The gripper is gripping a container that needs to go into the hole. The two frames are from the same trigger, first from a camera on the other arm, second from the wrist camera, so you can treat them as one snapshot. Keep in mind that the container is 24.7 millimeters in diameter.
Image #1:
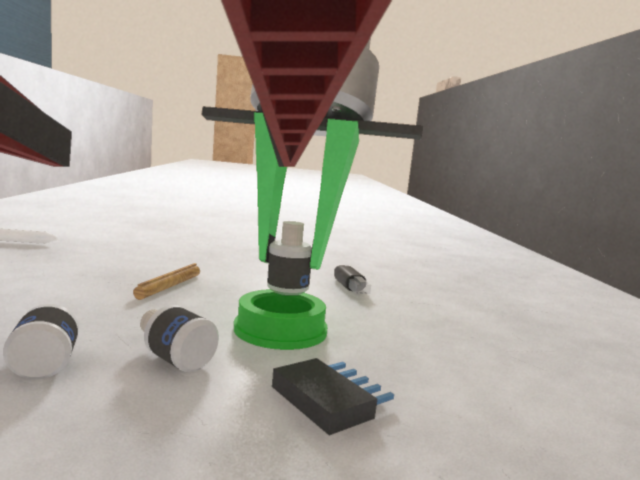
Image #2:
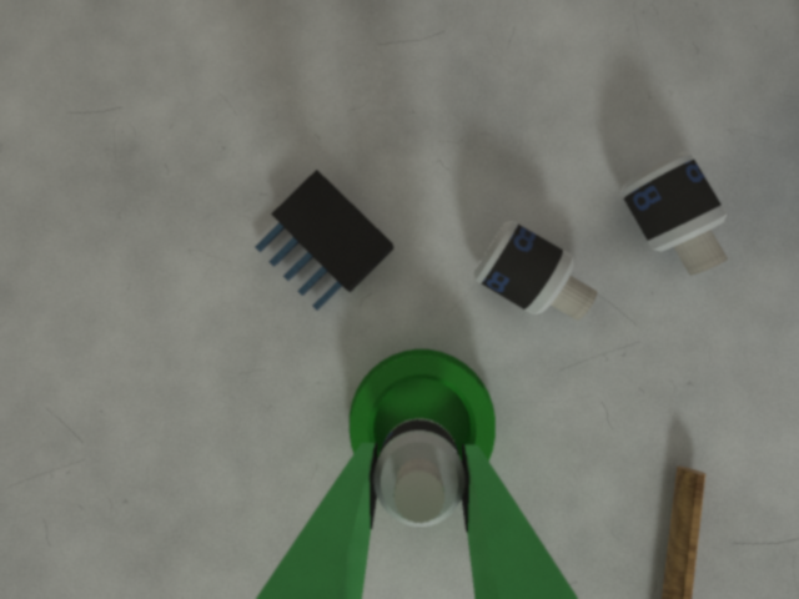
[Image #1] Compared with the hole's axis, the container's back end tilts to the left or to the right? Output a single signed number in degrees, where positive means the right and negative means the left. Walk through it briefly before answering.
Leading end at x=287, y=289
30 mm back along its center line: x=292, y=239
If it were straight, that would be at x=292, y=239
The difference has a component of 0.0 px to the left
At about 1.76 px/mm, that's 0.0 / 1.76 = 0.0 mm
Its back end leans asin(0.0 / 30) = 0° that way
Answer: 0
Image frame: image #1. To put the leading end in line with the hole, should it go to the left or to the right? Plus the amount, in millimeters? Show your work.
Leading end at x=287, y=289, hole at x=282, y=302
Gap along the axis ≈ 5.4 mm
Pushed straight in, it lands at x=287, y=298
Its miss has a component of 3.8 px to the right
Scale that way ≈ 1.74 px/mm
Offset = 3.8 / 1.74 = 2.2 mm
Answer: Left, 2.2 mm
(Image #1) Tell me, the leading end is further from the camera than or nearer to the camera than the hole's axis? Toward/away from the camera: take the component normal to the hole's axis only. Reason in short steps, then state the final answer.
Leading end at x=287, y=289, hole at x=282, y=302
Gap along the axis ≈ 5.4 mm
Pushed straight in, it lands at x=287, y=298
Its miss has a component of 4.1 px further from the camera
Scale that way ≈ 0.56 px/mm
Offset = 4.1 / 0.56 = 7.3 mm
Answer: Further
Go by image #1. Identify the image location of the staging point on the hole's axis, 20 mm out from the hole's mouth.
x=285, y=268
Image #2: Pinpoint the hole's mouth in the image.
x=421, y=429
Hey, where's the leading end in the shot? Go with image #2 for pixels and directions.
x=419, y=456
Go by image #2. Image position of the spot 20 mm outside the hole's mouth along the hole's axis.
x=422, y=441
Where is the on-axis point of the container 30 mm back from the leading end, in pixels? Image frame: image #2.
x=419, y=484
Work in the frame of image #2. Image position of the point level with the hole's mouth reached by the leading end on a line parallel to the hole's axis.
x=419, y=452
